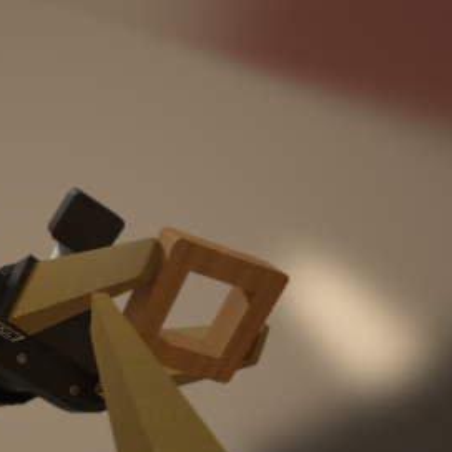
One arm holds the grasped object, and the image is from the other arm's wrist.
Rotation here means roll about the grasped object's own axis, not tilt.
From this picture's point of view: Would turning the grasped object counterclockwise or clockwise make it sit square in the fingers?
Clockwise
